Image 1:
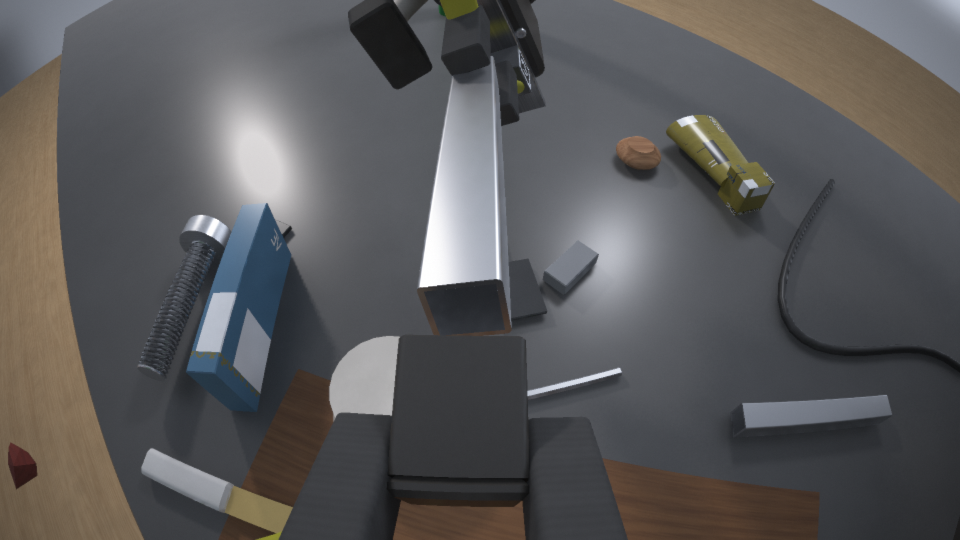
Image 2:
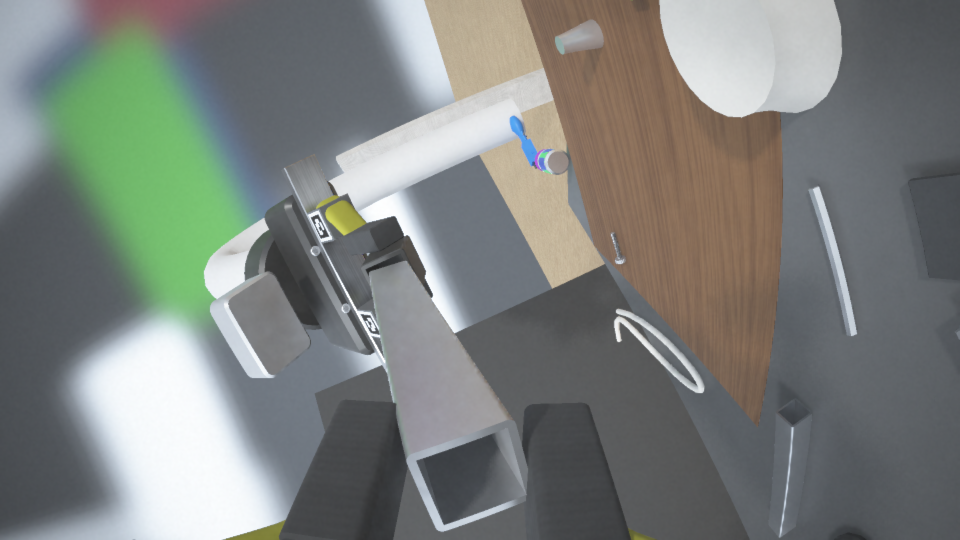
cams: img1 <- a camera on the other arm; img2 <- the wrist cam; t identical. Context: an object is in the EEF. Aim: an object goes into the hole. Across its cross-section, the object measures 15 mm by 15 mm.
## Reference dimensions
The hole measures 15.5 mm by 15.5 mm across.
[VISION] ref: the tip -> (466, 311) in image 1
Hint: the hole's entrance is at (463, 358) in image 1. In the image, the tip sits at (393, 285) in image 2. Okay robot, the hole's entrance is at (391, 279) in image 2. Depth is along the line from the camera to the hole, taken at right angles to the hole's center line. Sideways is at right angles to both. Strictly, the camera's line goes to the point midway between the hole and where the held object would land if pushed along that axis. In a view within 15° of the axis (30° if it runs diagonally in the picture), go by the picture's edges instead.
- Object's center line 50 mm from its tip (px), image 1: (472, 165)
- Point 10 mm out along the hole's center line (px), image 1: (465, 305)
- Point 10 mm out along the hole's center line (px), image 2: (388, 287)
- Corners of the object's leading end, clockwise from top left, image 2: (368, 272), (407, 259), (418, 297), (380, 309)
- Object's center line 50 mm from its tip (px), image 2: (410, 327)
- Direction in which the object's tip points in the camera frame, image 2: [-0.27, -0.19, 0.94]
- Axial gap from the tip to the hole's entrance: 9.9 mm
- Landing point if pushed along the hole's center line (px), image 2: (396, 276)
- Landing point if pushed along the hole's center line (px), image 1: (464, 362)
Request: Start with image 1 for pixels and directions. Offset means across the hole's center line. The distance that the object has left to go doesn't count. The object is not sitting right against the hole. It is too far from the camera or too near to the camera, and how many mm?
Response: Too far from the camera, by 2.2 mm.
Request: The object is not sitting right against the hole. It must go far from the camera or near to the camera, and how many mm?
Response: Near to the camera, by 2.2 mm.
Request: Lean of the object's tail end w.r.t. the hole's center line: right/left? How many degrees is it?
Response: Right, 0.5°
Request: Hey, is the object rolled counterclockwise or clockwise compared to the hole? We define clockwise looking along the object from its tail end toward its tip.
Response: Clockwise
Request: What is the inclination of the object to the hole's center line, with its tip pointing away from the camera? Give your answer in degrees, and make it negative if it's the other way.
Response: -13.5
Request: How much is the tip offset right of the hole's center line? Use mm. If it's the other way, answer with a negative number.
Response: +0.1
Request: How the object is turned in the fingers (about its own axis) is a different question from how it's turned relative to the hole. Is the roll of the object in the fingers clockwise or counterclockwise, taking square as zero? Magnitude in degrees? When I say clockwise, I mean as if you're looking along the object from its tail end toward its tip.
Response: Counterclockwise, 14.6°
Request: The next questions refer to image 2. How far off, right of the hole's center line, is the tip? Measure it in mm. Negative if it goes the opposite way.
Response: +1.6
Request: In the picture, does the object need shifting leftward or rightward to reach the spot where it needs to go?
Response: It needs shifting leftward.
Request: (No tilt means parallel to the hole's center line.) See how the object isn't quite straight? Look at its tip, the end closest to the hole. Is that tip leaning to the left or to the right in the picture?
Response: Left
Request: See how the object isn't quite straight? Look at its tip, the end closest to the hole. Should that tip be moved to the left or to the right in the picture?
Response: Right
